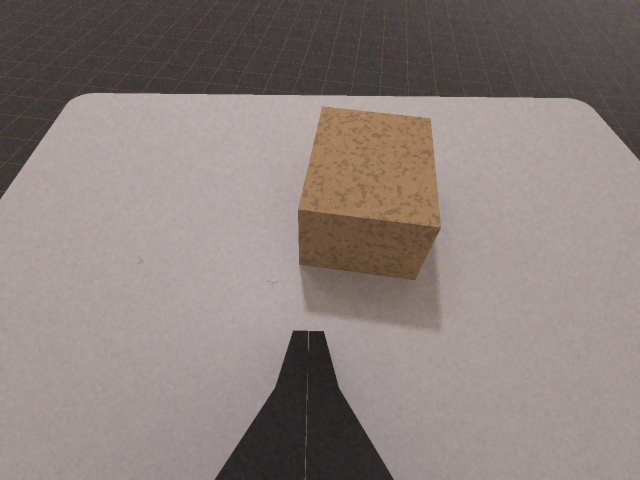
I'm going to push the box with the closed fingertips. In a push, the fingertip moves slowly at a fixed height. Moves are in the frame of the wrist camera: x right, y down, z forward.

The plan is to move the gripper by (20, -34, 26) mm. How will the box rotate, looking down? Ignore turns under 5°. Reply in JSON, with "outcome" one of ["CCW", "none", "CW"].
{"outcome": "none"}
